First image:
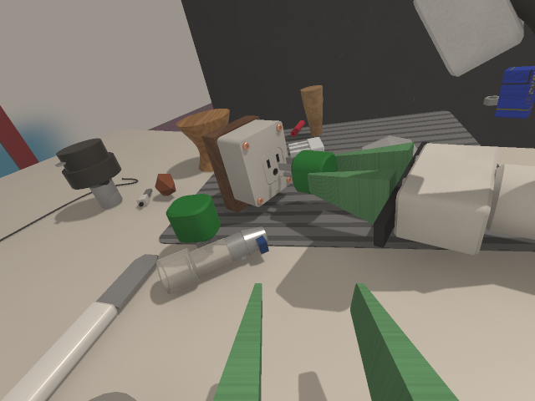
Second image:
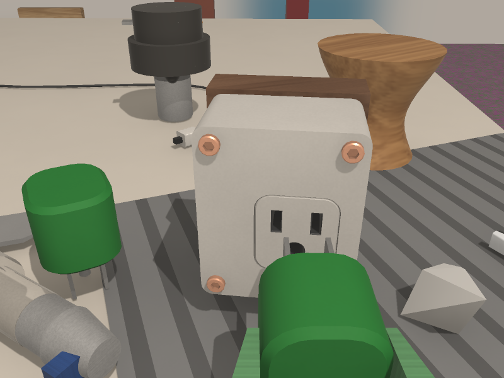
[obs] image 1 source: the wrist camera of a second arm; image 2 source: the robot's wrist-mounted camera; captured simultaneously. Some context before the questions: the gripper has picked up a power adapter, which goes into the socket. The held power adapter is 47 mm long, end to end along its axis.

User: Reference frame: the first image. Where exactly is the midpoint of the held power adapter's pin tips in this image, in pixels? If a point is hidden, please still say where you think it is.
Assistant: (283, 168)

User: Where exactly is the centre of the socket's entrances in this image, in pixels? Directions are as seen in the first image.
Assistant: (274, 166)

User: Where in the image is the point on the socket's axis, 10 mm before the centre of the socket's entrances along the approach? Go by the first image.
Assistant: (282, 167)

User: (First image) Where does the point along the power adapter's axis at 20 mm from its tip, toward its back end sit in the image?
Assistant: (302, 171)

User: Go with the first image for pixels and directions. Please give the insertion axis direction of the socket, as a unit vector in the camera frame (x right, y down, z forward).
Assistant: [-0.72, -0.23, 0.66]

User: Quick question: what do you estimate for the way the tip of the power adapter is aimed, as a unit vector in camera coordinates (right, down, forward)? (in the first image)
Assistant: [-0.79, -0.18, 0.58]

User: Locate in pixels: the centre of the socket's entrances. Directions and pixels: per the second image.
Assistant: (295, 236)

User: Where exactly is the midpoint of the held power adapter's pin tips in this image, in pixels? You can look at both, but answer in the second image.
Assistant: (305, 258)

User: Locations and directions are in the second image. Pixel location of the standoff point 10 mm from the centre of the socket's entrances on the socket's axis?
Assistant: (294, 254)

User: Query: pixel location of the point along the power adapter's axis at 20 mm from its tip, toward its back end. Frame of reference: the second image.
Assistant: (312, 303)

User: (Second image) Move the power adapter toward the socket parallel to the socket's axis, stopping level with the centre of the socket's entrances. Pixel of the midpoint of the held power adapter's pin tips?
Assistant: (305, 243)

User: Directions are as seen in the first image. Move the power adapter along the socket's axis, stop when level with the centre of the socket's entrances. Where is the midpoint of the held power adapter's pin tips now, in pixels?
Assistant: (277, 167)

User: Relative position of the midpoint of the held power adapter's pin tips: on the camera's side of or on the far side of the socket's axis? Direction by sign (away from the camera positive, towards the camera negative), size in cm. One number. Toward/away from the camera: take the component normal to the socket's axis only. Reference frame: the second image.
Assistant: 0.3

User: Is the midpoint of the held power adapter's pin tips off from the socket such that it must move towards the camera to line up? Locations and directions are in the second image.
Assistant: yes

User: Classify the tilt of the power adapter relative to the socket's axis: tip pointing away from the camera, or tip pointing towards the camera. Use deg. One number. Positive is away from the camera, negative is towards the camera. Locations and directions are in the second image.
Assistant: -1

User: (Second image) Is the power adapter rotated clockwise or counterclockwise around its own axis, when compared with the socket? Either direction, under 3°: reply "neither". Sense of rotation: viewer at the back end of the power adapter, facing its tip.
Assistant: neither

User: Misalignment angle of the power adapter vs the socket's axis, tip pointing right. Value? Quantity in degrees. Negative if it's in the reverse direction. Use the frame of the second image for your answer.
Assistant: -7

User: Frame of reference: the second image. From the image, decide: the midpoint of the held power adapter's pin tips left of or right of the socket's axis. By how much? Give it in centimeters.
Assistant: 0.3 cm right

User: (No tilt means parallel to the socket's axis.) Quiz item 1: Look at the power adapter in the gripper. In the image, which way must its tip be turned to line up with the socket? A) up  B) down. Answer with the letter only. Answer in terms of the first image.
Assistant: A

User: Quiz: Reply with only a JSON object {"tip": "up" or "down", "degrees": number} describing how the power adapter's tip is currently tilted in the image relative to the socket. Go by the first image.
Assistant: {"tip": "down", "degrees": 3}
